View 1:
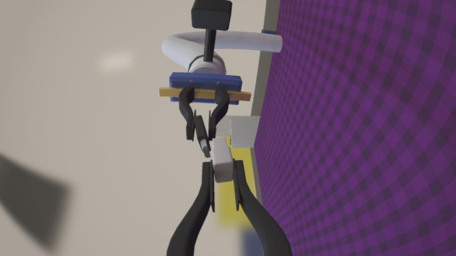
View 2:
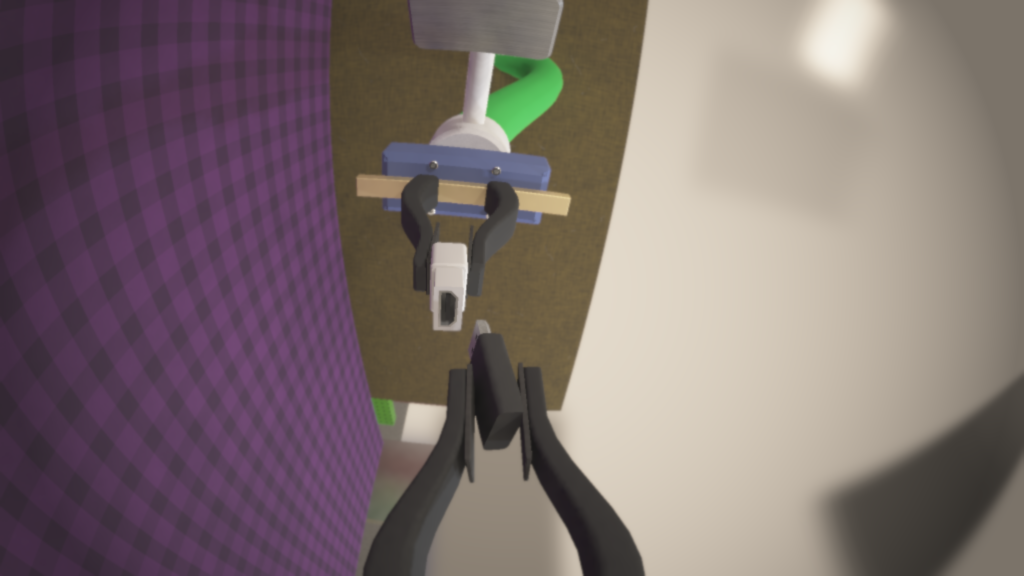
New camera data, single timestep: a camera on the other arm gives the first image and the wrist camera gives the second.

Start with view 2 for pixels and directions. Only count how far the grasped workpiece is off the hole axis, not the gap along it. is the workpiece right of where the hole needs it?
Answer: yes
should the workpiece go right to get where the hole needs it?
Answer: no
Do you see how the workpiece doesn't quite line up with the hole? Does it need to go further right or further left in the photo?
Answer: It needs to go further left.
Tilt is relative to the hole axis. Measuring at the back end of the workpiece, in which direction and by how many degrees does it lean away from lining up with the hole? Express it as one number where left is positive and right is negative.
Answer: -6°
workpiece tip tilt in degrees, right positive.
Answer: -6
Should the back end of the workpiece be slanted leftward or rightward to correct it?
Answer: It should be slanted leftward.
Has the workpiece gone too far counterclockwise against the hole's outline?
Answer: No
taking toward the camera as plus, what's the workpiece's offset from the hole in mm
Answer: -8.9 mm
